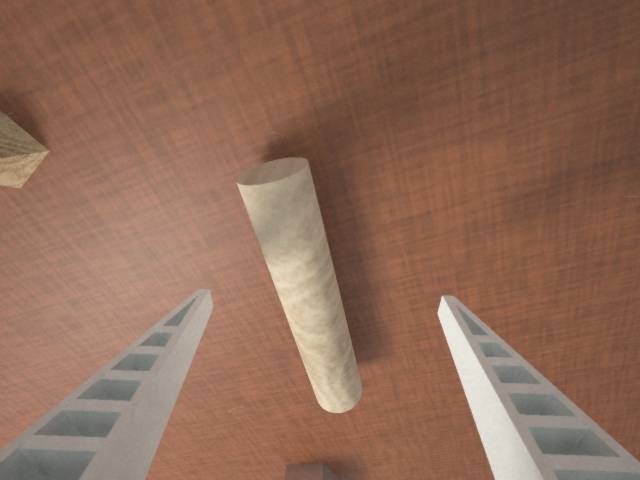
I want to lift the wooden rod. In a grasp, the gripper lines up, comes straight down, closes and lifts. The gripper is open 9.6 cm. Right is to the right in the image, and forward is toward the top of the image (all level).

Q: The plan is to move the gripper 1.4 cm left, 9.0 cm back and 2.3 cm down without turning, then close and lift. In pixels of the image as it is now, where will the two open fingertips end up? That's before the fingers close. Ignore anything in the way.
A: [227, 380] and [378, 385]

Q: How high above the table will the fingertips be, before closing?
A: 1.2 cm

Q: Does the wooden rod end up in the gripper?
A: Yes

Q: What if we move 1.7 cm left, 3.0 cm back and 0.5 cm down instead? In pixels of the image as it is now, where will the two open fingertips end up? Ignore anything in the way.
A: [190, 338] and [388, 344]

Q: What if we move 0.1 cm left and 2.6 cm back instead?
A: [219, 341] and [426, 347]
